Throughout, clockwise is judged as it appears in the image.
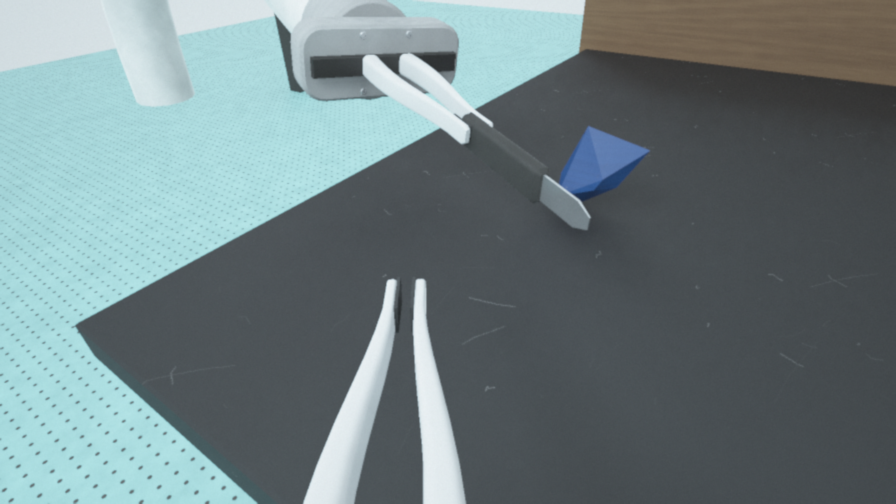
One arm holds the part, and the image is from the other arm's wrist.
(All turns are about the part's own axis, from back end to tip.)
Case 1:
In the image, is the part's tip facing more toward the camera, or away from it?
Toward
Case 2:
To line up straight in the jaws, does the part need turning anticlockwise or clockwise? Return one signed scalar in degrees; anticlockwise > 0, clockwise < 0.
-6
